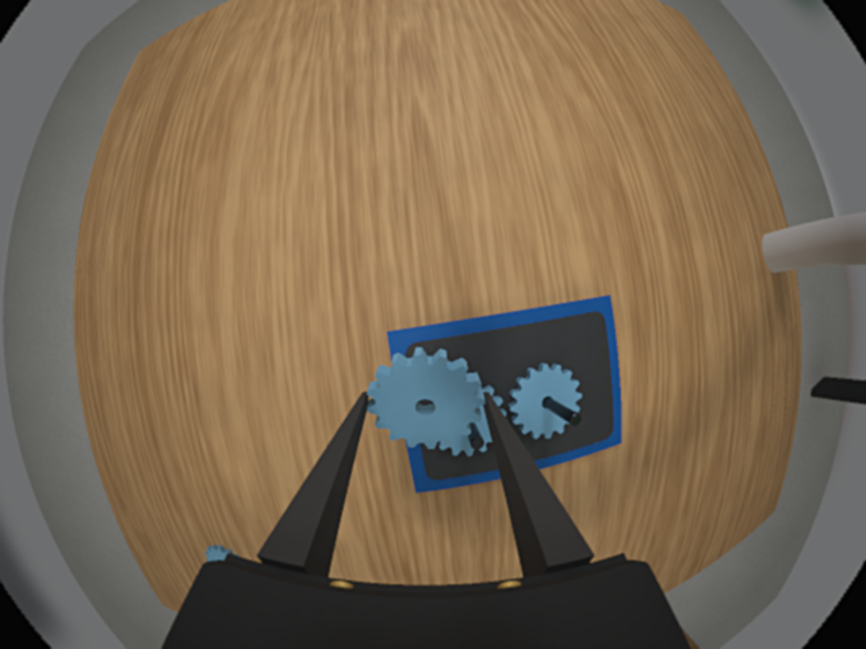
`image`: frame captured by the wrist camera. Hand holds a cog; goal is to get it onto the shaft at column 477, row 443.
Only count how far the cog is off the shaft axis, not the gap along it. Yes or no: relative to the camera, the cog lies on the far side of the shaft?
No

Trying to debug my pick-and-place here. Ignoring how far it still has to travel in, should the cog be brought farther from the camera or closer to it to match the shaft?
Farther

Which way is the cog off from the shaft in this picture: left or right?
left

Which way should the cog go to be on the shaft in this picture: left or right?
right

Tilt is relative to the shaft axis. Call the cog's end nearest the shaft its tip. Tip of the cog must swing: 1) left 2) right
1

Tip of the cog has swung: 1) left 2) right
2

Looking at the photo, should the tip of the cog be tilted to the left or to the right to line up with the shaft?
To the left.

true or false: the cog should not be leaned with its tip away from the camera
false

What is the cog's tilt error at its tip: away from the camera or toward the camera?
The tip is off by 22° toward the camera.

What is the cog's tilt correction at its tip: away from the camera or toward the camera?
The tip needs 22° away from the camera.
